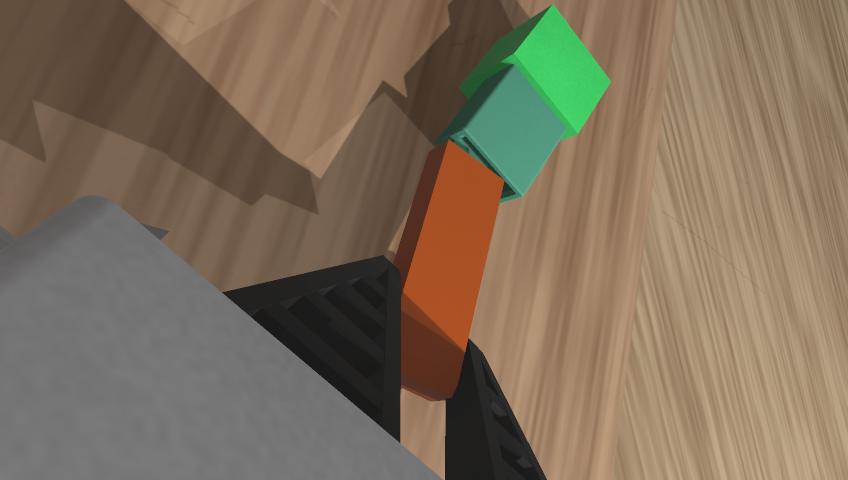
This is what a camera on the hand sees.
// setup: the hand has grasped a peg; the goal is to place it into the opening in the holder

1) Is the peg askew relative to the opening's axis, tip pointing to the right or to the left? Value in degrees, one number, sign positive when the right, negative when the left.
-17
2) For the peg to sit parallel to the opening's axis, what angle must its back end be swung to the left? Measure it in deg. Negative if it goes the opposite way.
17
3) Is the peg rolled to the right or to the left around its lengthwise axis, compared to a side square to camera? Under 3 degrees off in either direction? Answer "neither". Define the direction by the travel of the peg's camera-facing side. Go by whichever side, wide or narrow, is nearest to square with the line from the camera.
right
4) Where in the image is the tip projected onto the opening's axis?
[468, 183]
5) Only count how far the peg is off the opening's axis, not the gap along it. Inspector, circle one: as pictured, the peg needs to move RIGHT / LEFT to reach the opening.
Right
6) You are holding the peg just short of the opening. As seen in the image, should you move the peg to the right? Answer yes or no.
Yes
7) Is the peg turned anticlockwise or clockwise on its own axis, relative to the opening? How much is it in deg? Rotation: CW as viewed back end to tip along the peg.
0 degrees
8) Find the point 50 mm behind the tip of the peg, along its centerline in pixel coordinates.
[410, 374]
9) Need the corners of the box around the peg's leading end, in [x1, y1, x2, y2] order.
[428, 139, 504, 190]
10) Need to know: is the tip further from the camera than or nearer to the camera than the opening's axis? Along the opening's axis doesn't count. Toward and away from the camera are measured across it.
nearer
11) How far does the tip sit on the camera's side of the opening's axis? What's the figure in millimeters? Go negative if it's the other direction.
5.2
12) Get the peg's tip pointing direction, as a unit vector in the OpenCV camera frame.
[0.25, -0.84, 0.49]
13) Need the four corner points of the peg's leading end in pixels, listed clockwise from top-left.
[428, 151], [448, 139], [504, 180], [483, 190]
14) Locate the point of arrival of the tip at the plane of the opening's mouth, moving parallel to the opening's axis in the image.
[477, 152]
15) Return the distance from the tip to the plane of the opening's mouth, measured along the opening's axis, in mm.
4.9 mm
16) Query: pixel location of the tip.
[466, 166]
